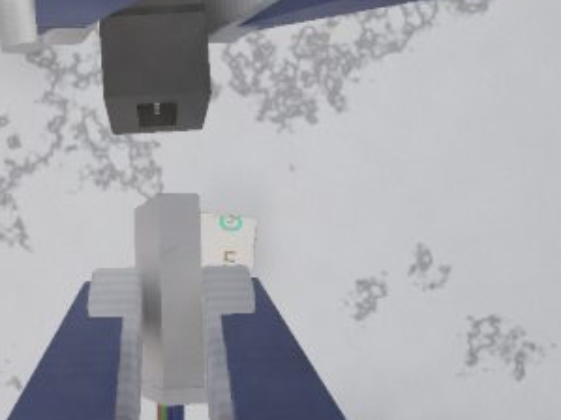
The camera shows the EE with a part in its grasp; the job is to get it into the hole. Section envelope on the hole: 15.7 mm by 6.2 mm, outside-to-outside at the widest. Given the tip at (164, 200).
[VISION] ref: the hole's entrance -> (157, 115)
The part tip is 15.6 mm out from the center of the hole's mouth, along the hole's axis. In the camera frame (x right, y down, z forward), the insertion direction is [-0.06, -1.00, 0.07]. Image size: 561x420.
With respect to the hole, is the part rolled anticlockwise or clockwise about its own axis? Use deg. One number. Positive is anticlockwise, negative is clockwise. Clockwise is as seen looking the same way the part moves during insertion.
-14
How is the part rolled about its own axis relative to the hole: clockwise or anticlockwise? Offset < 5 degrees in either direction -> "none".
Clockwise
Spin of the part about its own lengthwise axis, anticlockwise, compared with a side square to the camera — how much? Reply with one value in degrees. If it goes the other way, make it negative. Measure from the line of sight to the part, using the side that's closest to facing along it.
-14
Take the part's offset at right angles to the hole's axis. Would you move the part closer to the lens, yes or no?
No
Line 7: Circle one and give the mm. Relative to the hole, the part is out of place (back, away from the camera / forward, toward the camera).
Forward, toward the camera, 15.8 mm
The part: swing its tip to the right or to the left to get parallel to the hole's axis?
Left
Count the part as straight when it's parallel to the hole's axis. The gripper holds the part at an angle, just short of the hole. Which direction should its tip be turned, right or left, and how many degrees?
Left, 2 degrees
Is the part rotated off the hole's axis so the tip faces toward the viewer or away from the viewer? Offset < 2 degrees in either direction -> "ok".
ok
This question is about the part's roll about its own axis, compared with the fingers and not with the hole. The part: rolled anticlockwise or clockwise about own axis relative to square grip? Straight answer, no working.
Clockwise
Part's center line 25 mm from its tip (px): (169, 384)
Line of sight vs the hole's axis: 77 degrees
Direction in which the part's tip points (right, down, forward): [-0.03, -1.00, 0.07]
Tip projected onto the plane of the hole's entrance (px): (157, 88)
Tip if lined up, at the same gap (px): (163, 213)
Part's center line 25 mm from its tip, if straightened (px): (176, 384)
